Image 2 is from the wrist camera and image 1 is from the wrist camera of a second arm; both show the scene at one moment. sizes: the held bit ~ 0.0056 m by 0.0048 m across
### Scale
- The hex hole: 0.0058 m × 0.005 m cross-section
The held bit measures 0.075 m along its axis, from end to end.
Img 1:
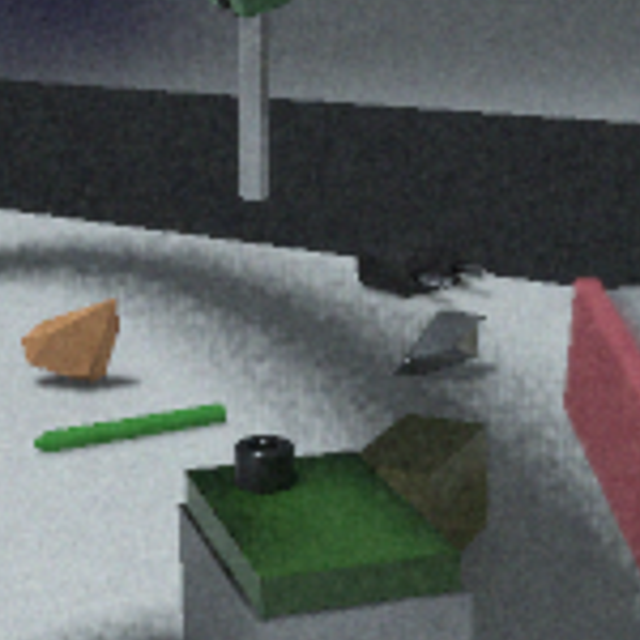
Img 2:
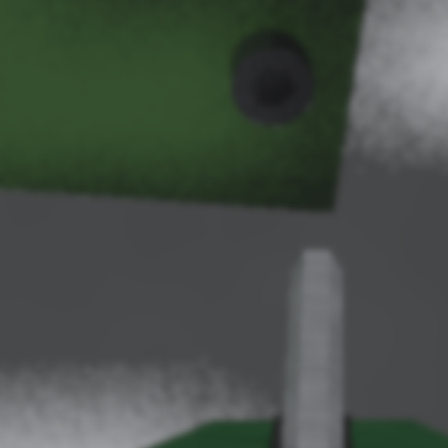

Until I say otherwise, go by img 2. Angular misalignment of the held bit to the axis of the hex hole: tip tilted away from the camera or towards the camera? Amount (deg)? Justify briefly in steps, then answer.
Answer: If it were straight, the held bit would be seen about 31° from end-on
It's seen about 30° from end-on
Its tail end leans 31 - 30 = 1° towards the camera, so its tip points away from the camera
Final answer: away, 1°

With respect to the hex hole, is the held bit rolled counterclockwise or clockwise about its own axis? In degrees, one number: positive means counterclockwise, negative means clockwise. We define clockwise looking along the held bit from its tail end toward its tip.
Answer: 8

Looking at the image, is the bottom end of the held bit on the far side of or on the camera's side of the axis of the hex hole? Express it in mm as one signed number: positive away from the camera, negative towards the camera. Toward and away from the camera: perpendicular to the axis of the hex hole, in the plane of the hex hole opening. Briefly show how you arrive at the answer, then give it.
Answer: Img 2: tip at [316, 269], hex hole at [273, 89]
Img 1: tip at [254, 197], hex hole at [263, 444]
Let g be the gap along the axis, d the offset away from img 2's camera, and s the offset to the right in img 2
s ≈ 1.1 mm
In img 2 it looks 20.3 mm out along the axis: 0.41 g + 0.91 d - 0.01 s = 20.3
In img 1 it looks 45.1 mm out along the axis: 0.94 g + 0.18 d + 0.28 s = 45.1
Solving: g = 47.5 mm, d = 0.9 mm
Final answer: 0.9

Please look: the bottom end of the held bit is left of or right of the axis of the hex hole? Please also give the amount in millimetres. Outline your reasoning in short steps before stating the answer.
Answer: Tip at [316, 269], hex hole at [273, 89]
Gap along the axis ≈ 47.4 mm
Pushed straight in, it lands at [282, 92]
Its miss has a component of 8.5 px right
Scale that way ≈ 7.43 px/mm
Offset = 8.5 / 7.43 = 1.1 mm
Final answer: right, 1.1 mm
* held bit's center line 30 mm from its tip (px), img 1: [254, 41]
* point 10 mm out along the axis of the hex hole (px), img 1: [261, 393]
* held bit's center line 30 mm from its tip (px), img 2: [313, 427]
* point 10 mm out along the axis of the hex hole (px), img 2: [279, 121]
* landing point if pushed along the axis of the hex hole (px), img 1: [263, 441]
